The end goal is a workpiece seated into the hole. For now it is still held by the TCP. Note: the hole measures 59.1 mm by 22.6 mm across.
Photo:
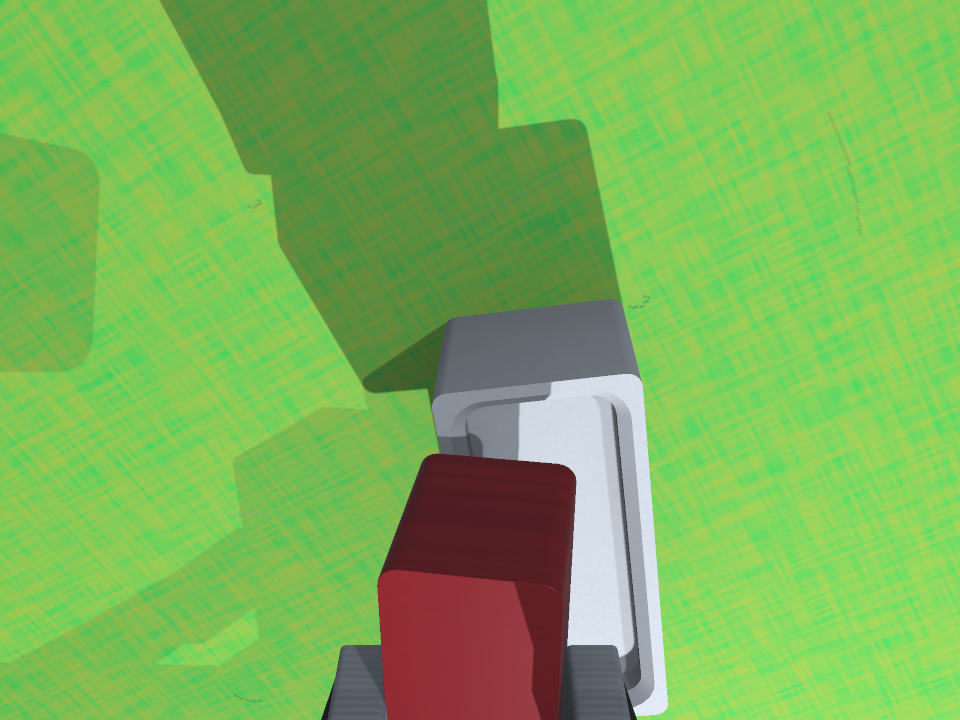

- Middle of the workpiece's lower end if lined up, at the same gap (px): [563, 640]
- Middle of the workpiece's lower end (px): [496, 625]

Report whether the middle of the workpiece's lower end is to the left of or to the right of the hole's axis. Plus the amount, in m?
Left, 0.010 m
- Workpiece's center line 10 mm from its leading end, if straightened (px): [494, 678]

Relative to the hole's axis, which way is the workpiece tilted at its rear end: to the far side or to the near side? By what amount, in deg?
Far side, 1°
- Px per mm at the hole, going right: 6.3

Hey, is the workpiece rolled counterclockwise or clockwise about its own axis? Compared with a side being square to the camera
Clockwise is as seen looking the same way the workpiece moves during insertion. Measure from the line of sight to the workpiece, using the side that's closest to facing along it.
Counterclockwise

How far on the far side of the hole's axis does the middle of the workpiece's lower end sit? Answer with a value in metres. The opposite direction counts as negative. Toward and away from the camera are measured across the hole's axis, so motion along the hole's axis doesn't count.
-0.003

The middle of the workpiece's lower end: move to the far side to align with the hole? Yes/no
Yes
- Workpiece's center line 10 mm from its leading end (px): [486, 678]

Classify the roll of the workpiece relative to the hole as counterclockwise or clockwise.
Clockwise
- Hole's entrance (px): [559, 568]
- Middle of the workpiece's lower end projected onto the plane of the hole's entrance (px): [498, 554]
